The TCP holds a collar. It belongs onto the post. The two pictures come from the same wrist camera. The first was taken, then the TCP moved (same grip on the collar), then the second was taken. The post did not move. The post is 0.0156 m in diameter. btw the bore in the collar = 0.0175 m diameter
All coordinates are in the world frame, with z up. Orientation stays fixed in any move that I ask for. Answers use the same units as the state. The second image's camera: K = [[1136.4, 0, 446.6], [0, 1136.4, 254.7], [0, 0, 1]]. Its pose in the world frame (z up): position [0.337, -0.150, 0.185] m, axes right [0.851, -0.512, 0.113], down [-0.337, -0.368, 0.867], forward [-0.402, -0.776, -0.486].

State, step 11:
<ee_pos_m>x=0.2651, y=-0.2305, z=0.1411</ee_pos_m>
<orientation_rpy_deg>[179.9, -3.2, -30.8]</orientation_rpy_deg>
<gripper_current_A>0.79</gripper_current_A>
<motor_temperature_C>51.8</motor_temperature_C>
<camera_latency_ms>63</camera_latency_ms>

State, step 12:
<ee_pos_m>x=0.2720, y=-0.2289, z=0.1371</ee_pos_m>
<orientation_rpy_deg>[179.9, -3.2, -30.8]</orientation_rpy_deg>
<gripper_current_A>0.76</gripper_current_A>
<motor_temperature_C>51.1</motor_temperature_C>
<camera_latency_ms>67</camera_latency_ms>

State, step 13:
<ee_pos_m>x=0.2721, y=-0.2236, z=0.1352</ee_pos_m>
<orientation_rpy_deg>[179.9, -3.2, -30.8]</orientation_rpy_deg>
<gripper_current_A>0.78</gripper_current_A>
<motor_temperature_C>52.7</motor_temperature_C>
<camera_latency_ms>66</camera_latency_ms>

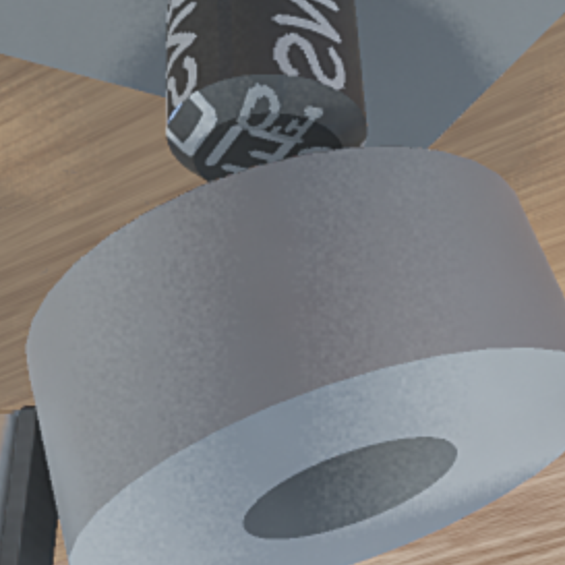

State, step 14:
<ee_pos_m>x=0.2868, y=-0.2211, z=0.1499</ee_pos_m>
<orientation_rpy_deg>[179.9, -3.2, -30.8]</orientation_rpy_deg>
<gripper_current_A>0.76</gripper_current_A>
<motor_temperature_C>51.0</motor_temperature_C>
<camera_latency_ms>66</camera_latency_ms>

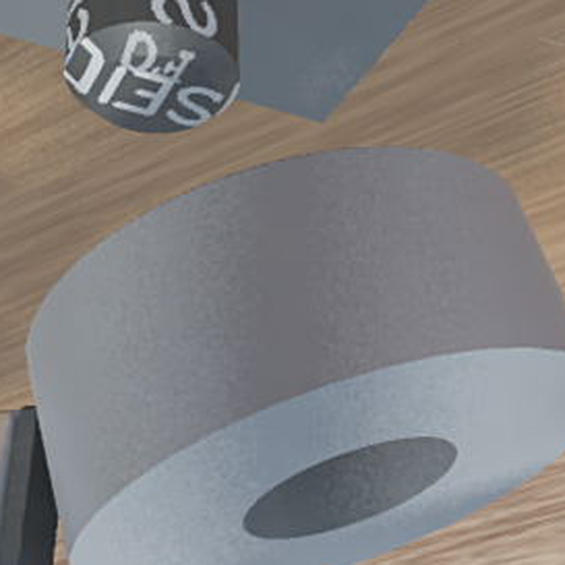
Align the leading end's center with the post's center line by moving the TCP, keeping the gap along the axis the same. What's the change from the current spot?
x=-0.0078, y=0.0083, z=0.0000

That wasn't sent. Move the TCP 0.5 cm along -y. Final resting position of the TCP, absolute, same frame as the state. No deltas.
x=0.2868, y=-0.2261, z=0.1499
